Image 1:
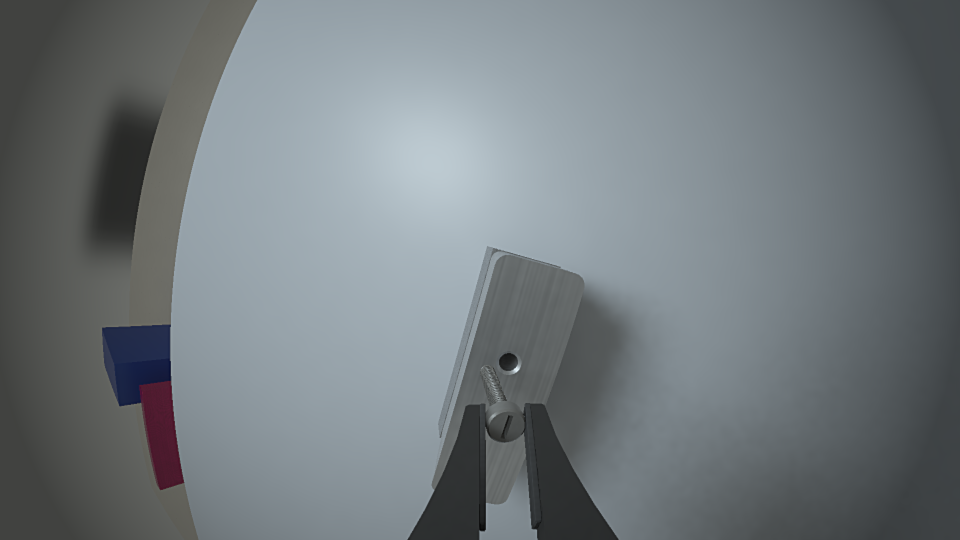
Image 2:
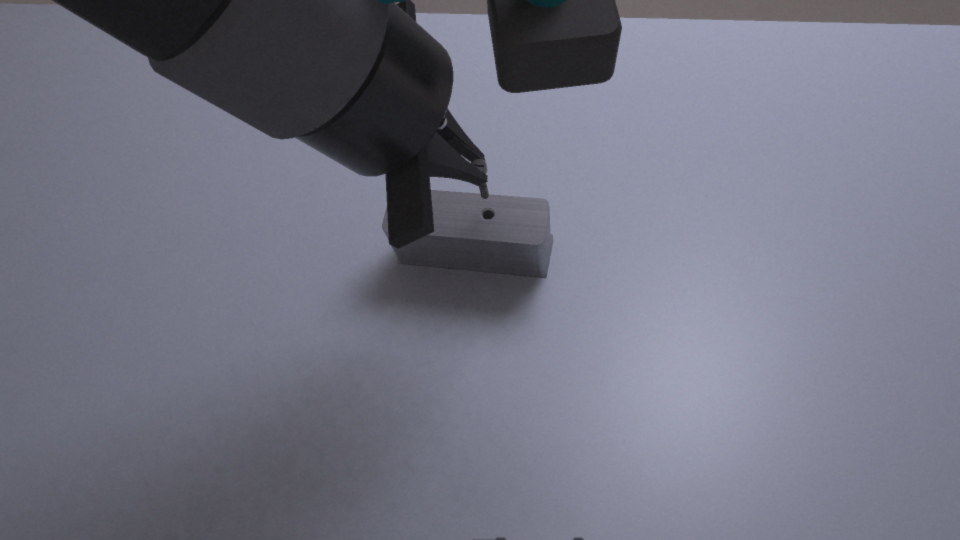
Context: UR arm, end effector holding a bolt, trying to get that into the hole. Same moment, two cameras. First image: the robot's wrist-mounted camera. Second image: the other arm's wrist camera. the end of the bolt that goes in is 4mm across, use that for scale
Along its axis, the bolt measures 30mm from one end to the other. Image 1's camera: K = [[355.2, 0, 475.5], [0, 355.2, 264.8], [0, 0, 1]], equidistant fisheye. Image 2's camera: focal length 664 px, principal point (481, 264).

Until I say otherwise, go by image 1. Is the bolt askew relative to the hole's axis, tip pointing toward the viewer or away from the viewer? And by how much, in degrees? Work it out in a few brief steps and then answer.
Tip at (487, 371)
30 mm back along its center line: (506, 426)
If it were straight, that would be at (489, 427)
The difference has a component of 2.0 px away from the viewer
At about 4.49 px/mm, that's 2.0 / 4.49 = 0.4 mm
Its rear end leans asin(0.4 / 30) = 1° that way, so its tip points toward the viewer
Final answer: 1 degree toward

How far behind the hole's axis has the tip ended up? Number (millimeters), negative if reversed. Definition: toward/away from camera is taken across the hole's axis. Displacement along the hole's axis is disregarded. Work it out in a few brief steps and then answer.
Image 1: tip at (487, 371), hole at (508, 363)
Image 2: tip at (485, 195), hole at (487, 214)
Let g be the gap along the axis, d the offset away from image 1's camera, and s the offset to the right in image 1
s ≈ -6.1 mm
In image 1 it looks 1.0 mm out along the axis: 0.34 g + 0.94 d + 0.08 s = 1.0
In image 2 it looks 9.0 mm out along the axis: 0.52 g - 0.06 d - 0.85 s = 9.0
Solving: g = 7.2 mm, d = -1.0 mm
Final answer: -1.0
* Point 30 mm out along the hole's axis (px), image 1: (519, 410)
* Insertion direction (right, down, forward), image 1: [0.01, -0.07, 1.00]
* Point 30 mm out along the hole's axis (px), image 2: (480, 180)
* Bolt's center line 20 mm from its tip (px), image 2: (480, 176)
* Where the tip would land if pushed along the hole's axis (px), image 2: (486, 203)
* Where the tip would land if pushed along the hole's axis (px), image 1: (486, 362)
